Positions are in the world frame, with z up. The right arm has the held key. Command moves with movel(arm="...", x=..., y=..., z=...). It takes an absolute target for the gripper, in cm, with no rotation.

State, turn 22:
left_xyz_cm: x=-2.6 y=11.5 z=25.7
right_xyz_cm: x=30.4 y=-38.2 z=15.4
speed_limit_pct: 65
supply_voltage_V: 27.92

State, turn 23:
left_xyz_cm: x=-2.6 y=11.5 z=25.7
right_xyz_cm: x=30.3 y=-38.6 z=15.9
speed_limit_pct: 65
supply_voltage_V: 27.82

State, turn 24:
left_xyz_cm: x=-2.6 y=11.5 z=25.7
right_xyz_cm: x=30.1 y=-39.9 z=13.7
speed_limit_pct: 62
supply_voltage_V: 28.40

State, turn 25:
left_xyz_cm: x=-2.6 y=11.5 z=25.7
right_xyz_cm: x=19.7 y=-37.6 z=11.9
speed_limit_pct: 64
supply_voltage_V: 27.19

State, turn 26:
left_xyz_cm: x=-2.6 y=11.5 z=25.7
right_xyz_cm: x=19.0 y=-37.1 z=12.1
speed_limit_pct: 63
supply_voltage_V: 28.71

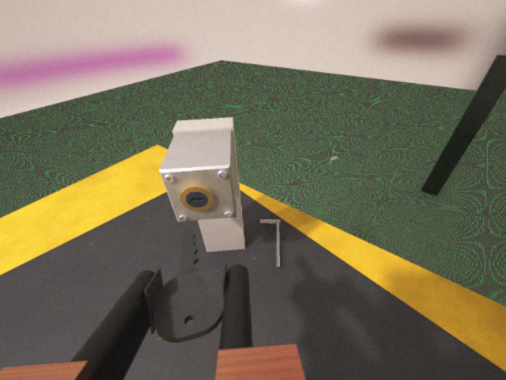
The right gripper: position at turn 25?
x=19.7 y=-37.6 z=11.9
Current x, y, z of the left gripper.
x=-2.6 y=11.5 z=25.7
